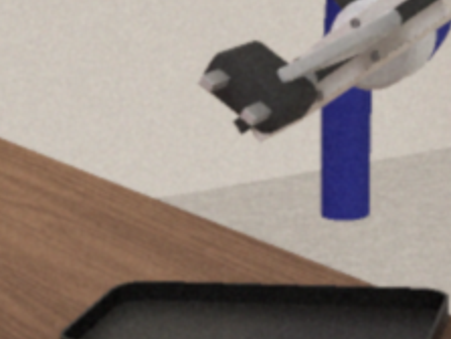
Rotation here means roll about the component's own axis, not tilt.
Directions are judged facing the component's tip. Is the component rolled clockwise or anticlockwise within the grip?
Anticlockwise
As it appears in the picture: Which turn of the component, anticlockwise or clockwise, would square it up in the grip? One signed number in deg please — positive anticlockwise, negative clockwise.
-21
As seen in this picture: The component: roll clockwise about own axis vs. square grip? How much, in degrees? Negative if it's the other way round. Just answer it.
-21
